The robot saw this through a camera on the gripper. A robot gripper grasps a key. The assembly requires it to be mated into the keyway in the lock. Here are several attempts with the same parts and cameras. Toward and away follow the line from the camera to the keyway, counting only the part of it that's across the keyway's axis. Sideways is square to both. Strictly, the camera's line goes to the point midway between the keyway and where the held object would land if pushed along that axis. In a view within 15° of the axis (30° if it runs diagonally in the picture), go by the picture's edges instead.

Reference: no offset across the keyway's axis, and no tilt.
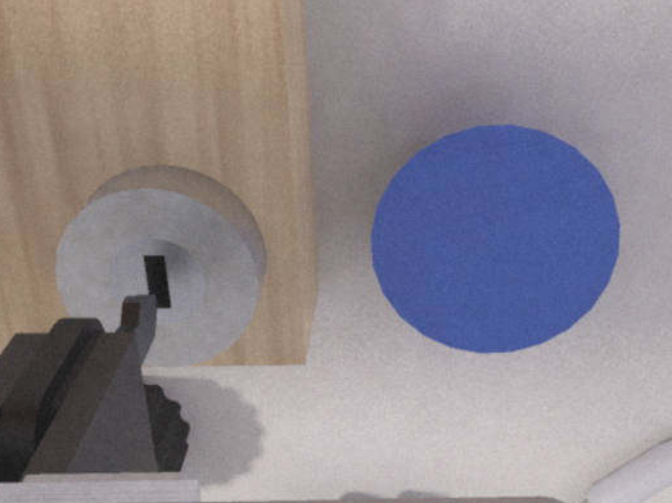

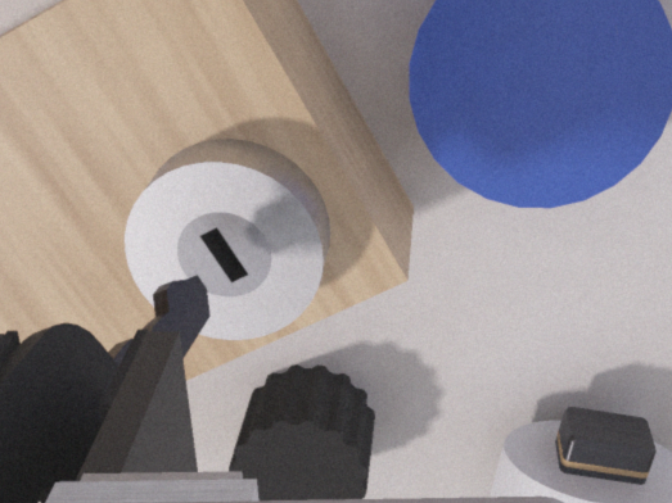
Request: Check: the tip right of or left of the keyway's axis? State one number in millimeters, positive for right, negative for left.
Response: -2.0
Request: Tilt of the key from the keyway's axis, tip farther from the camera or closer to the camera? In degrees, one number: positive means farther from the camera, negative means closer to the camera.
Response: -9
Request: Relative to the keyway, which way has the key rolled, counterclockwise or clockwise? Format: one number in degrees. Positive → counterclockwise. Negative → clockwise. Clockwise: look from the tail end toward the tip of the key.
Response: -1
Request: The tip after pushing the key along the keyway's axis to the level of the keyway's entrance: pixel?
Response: [210, 253]
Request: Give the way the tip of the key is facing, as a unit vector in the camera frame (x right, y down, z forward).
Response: [0.15, -0.55, 0.82]

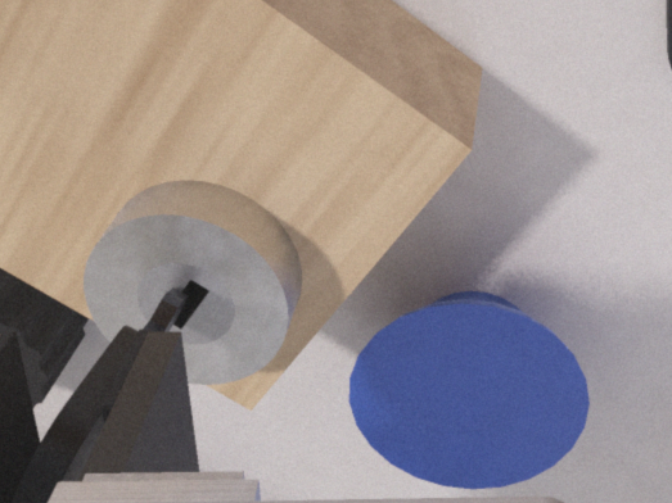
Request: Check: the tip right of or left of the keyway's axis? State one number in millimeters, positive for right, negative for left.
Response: -1.5
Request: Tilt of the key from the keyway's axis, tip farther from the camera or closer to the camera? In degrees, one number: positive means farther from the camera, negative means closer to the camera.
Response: +5
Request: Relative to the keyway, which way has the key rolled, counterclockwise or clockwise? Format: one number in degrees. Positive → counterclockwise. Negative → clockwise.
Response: +8
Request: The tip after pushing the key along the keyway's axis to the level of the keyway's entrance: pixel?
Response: [178, 296]
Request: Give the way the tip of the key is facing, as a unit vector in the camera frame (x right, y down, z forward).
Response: [0.08, -0.48, 0.87]

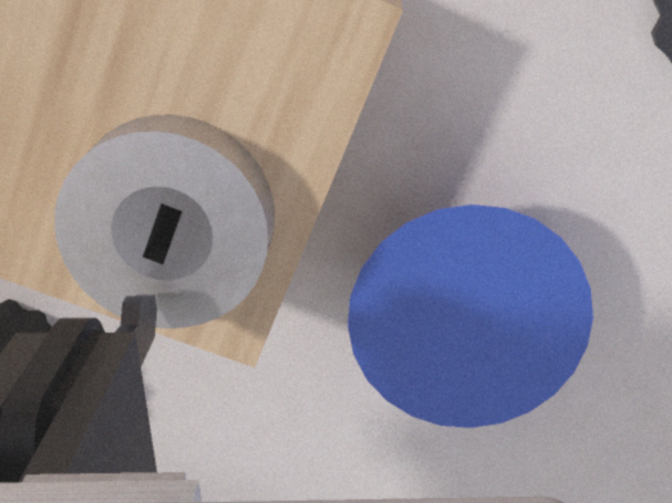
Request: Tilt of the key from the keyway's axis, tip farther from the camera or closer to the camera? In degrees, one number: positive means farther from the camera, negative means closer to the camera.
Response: -4
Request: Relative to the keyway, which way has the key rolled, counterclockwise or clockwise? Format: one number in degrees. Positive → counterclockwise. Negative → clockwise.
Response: +24
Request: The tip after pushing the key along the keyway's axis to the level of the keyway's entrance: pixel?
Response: [151, 294]
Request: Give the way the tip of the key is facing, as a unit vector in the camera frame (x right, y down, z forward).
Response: [-0.04, -0.46, 0.89]

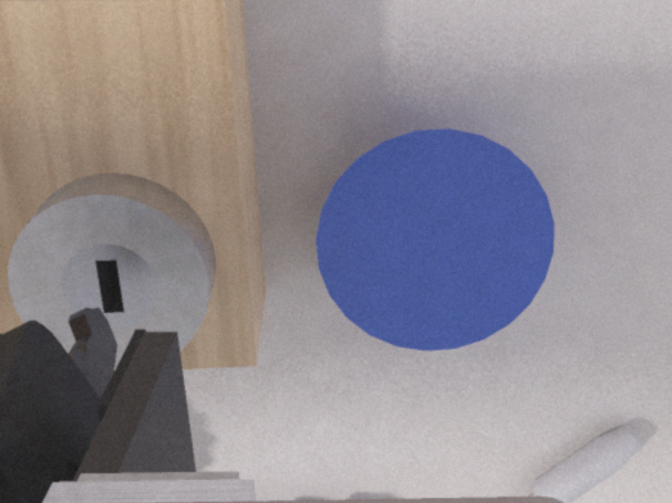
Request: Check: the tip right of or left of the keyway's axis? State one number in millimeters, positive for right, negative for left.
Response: 0.0
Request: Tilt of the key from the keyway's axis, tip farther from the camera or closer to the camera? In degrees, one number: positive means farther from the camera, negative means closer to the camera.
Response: +6
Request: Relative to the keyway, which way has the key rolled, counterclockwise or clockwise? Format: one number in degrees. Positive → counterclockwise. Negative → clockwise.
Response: +24
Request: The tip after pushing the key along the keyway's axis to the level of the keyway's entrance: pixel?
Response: [110, 286]
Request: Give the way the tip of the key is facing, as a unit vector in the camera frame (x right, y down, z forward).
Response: [-0.24, -0.38, 0.89]
